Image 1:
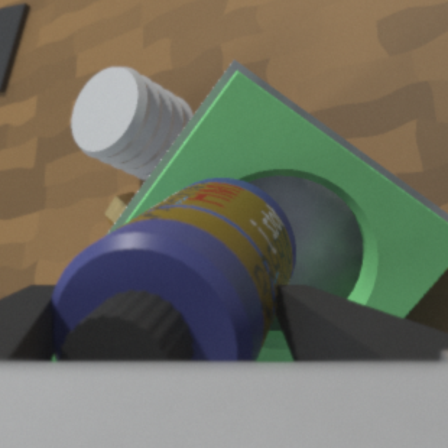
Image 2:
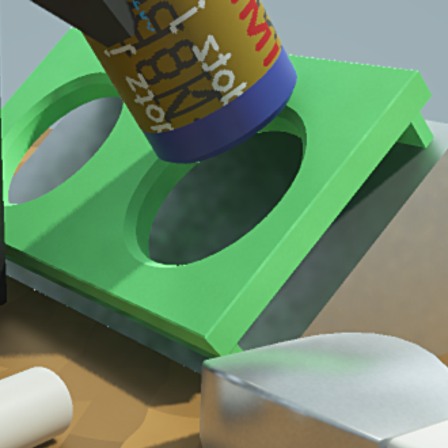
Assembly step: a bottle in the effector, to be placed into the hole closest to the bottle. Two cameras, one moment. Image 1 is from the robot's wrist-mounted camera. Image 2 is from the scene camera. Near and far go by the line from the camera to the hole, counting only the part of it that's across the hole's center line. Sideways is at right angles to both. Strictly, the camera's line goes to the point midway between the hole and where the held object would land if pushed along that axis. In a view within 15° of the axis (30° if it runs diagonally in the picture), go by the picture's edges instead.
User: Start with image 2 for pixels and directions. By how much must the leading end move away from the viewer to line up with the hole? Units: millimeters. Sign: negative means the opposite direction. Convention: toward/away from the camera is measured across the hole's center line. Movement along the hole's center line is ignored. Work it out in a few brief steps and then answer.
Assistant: Image 2: leading end at [229, 120], hole at [211, 182]
Image 1: leading end at [224, 246], hole at [280, 261]
Let g be the gap along the axis, d the offset away from image 2's camera, and s the offset to the right in image 2
s ≈ 11.0 mm
In image 2 it looks 7.9 mm out along the axis: 0.84 g + 0.53 d - 0.01 s = 7.9
In image 1 it looks -12.0 mm across the axis (right is positive): -0.97 d - 0.24 s = -12.0
Solving: g = 3.4 mm, d = 9.6 mm
So: -9.6
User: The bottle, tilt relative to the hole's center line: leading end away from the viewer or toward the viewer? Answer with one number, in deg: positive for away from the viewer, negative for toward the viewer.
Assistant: -10
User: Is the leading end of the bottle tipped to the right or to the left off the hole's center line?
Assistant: Left
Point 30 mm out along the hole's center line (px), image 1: [293, 302]
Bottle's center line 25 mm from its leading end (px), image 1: [199, 275]
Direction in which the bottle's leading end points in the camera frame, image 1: [0.34, -0.15, 0.93]
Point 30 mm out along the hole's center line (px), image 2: [131, 80]
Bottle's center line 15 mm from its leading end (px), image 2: [196, 61]
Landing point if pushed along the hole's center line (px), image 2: [237, 131]
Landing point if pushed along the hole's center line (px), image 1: [224, 242]
